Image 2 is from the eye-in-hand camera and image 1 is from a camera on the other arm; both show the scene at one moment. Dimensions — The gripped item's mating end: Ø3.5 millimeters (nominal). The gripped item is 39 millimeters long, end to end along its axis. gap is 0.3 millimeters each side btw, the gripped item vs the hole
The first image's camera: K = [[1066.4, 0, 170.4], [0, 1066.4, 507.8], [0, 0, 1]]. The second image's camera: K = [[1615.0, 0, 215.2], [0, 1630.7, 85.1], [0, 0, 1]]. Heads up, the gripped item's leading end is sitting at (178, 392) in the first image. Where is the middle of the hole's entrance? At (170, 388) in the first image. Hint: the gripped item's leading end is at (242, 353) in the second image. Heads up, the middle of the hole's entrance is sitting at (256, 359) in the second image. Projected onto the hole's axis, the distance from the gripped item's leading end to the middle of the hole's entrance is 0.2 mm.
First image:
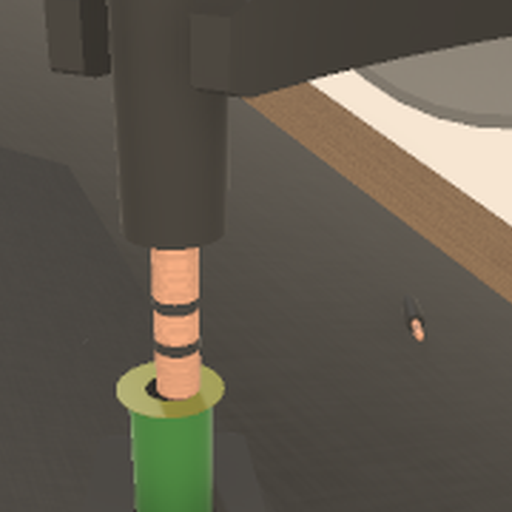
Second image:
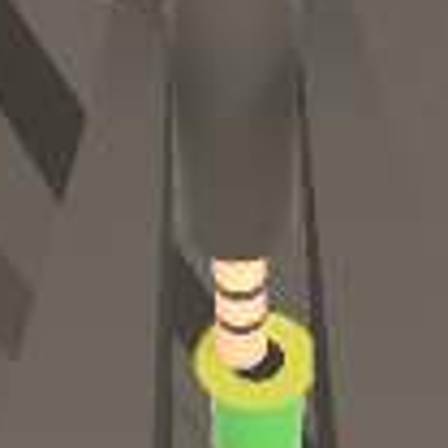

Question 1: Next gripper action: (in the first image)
Move the gripped item 0.7 mm left and 0.9 mm away from the camera. Then guide it straight in.
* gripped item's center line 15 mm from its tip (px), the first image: (173, 214)
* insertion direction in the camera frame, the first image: [0.03, 0.78, 0.62]
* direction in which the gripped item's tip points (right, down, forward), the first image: [0.03, 0.78, 0.62]
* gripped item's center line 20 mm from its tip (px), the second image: (236, 153)
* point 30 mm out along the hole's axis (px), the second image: (251, 39)
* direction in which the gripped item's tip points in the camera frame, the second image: [0.03, 0.74, 0.67]
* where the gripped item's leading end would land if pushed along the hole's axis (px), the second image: (242, 354)
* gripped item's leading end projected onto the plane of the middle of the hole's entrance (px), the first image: (178, 394)
